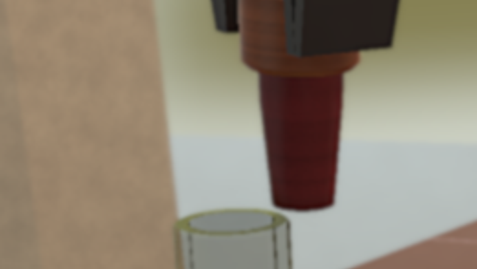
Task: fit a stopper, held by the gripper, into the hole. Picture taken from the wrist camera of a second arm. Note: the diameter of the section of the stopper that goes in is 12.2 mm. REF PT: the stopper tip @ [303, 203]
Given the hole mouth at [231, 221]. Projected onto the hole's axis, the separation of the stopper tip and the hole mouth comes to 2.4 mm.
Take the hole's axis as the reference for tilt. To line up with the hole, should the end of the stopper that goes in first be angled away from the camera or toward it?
toward

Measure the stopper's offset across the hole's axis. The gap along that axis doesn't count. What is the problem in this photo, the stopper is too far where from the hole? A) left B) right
B

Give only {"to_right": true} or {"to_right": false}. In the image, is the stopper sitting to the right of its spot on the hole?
{"to_right": true}
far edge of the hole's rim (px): [232, 211]
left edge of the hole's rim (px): [188, 223]
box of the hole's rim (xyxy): [188, 211, 274, 231]
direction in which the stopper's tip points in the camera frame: [-0.05, 0.95, 0.30]
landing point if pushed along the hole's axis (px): [304, 218]
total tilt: 3°
